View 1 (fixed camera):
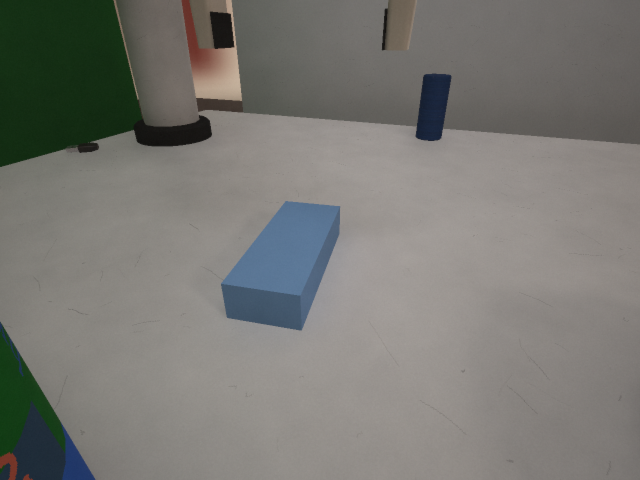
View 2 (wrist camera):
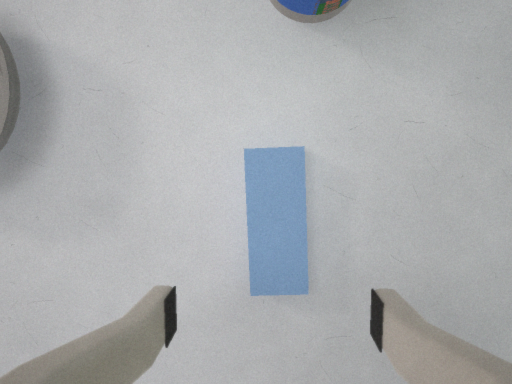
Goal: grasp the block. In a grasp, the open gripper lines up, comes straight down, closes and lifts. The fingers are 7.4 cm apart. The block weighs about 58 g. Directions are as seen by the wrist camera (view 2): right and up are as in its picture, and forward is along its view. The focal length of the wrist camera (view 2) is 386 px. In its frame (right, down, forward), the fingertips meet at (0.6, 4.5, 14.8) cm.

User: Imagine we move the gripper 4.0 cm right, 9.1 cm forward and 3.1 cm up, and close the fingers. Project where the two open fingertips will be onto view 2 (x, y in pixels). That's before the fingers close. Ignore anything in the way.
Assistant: (271, 213) and (391, 214)

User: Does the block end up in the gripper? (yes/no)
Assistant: no
